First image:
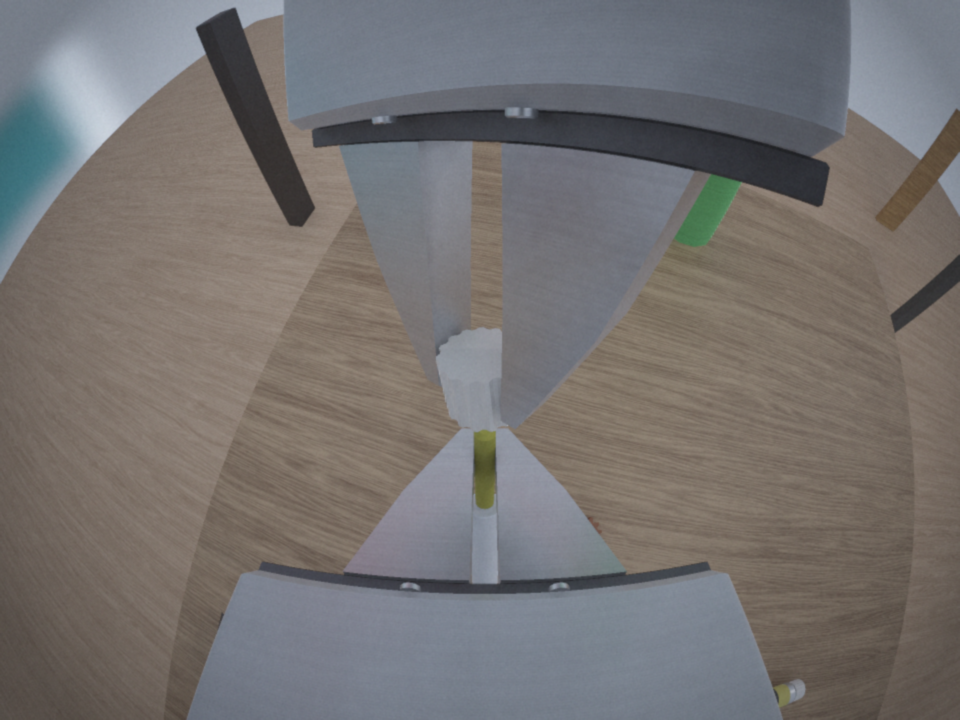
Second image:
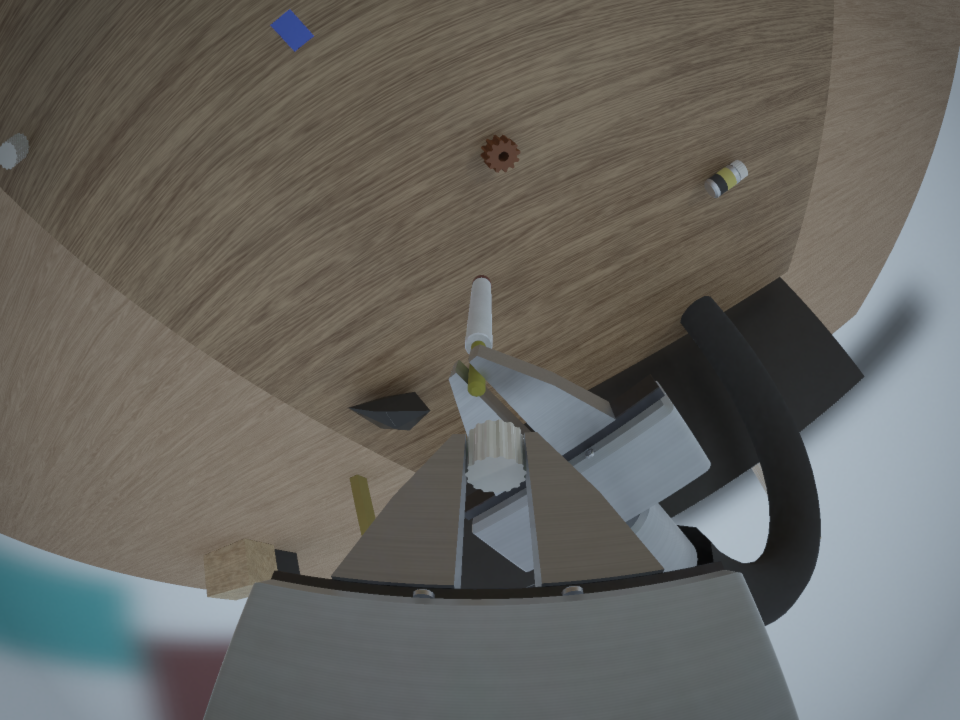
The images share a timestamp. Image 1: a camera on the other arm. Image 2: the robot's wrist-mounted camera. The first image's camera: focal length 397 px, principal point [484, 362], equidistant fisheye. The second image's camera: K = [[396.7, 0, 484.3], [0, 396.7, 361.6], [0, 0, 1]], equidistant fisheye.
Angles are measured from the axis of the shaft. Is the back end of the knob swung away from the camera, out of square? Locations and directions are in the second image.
Yes

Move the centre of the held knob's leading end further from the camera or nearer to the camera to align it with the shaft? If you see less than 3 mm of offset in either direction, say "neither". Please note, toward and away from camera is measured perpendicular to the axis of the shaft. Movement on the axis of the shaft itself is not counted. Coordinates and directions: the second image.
Nearer

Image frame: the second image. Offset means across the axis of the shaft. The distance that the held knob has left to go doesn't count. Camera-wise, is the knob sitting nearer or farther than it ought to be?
farther
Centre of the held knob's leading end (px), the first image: [485, 401]
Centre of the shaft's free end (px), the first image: [484, 429]
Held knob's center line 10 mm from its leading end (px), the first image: [482, 375]
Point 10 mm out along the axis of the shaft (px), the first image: [484, 406]
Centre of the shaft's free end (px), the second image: [476, 391]
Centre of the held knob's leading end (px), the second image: [495, 439]
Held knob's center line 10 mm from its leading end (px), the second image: [495, 459]
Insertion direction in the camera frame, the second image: [0.01, -0.47, 0.88]
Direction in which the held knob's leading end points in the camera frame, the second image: [0.00, -0.60, 0.80]
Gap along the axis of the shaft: 2.14 cm
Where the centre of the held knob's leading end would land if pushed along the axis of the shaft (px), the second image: [494, 407]
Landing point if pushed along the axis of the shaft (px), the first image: [485, 453]

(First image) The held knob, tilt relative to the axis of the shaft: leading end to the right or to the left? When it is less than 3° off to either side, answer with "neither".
Right

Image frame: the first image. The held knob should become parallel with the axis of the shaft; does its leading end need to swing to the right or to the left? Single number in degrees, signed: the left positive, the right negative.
6
